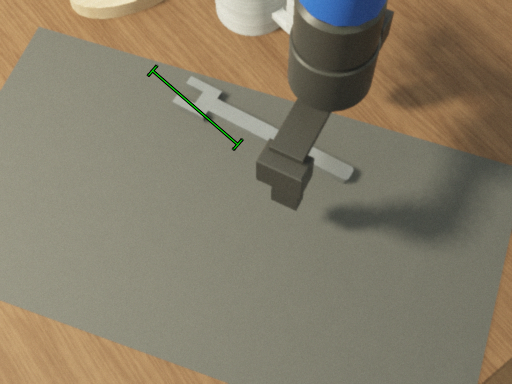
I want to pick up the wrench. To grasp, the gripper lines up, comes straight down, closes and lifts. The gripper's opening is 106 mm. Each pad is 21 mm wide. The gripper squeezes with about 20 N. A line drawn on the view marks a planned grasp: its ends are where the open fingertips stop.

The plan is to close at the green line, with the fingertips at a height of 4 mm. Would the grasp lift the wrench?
Yes
